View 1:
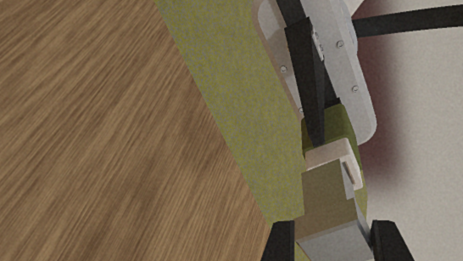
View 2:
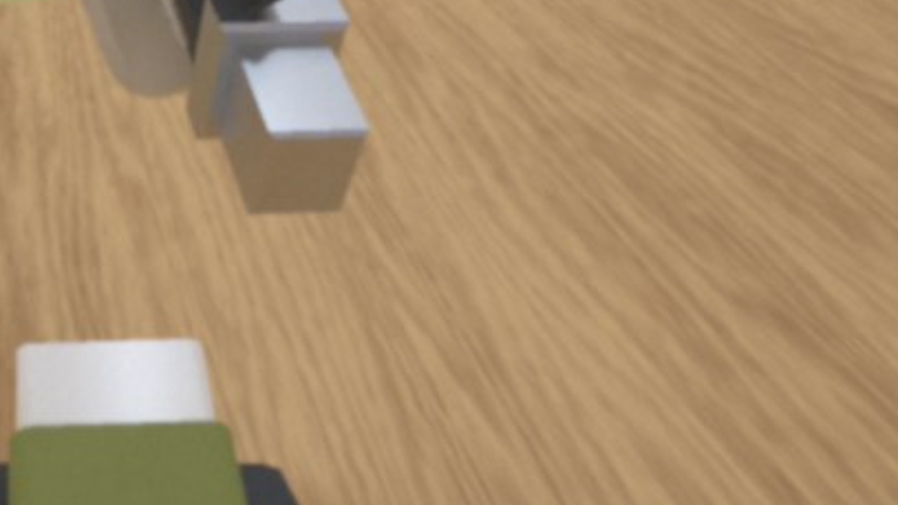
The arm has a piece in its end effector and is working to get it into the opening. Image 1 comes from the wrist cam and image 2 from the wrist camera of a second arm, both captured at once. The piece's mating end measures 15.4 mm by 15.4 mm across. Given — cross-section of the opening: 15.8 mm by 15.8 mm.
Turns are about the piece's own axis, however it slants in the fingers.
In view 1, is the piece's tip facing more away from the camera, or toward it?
away

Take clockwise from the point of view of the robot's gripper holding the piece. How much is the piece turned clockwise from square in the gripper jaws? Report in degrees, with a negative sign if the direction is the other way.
-24.9

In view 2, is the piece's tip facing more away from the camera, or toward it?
toward

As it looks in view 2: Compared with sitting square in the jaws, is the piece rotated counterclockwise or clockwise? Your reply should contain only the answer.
clockwise
